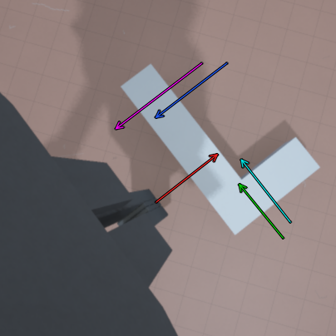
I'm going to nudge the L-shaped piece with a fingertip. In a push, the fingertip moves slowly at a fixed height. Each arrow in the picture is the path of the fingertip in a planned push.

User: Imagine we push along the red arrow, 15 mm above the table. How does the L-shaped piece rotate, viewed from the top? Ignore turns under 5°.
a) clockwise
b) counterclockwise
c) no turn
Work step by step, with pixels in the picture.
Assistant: The push goes from (156, 202) to (217, 154).
In the picture, it goes mostly right.
The center of mass is at (216, 156).
The push's line passes through the center of mass.
Pushing right, through the center of mass, slides it with almost no turn.
Answer: c
